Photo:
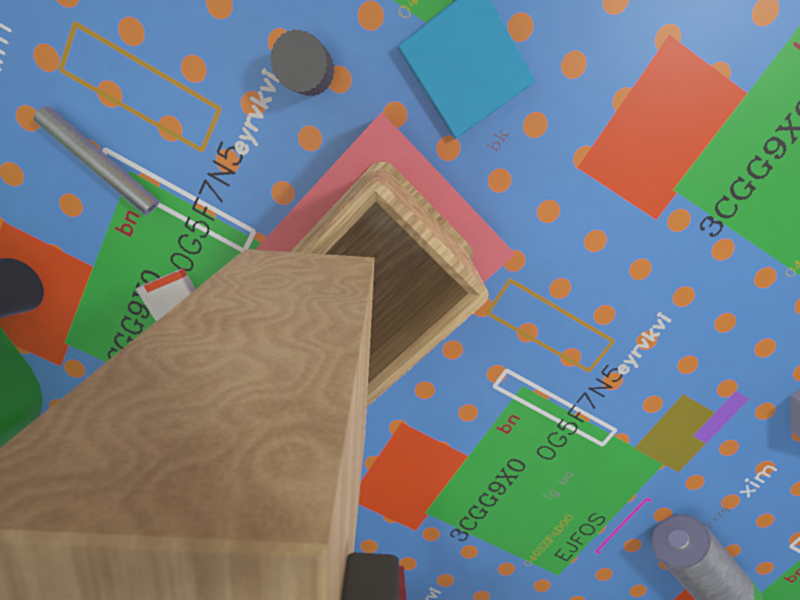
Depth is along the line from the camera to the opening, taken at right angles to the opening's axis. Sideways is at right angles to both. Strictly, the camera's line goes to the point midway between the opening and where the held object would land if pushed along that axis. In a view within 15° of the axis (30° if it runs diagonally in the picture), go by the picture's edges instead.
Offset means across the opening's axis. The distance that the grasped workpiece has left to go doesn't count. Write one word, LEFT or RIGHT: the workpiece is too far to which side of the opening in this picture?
LEFT

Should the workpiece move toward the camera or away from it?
toward

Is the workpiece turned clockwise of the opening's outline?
No.

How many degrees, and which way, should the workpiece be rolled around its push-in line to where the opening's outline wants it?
41° clockwise.
